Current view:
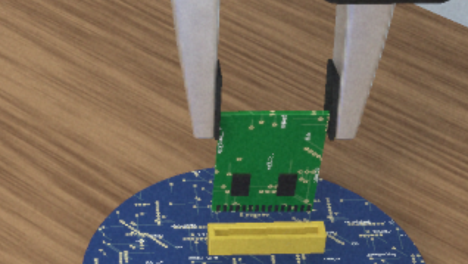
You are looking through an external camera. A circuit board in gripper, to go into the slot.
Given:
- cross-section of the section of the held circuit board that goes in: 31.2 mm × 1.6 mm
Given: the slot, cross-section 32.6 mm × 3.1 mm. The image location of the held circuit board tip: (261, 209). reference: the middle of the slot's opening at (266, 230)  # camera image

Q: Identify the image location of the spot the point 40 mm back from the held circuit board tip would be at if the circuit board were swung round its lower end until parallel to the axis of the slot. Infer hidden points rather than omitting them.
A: (271, 111)
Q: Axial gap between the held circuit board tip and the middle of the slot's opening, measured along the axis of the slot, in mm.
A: 9.0 mm
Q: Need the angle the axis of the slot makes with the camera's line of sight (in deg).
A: 46.4 degrees
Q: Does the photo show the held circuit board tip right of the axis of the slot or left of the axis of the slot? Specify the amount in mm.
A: Left, 2.3 mm
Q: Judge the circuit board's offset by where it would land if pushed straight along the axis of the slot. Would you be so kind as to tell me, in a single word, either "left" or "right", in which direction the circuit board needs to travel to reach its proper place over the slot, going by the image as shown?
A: right
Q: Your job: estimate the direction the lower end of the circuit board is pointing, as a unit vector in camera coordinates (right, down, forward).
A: [0.07, 0.57, 0.82]
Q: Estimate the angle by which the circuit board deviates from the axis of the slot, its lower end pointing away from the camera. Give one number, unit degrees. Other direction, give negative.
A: 12.4
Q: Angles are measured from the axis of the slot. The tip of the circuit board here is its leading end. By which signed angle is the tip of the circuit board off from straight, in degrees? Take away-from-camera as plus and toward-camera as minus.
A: +12.4°
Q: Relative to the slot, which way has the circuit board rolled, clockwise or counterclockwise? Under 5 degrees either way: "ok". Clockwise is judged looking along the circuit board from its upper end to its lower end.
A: ok
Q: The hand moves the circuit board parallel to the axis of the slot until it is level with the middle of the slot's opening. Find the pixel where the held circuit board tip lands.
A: (259, 230)
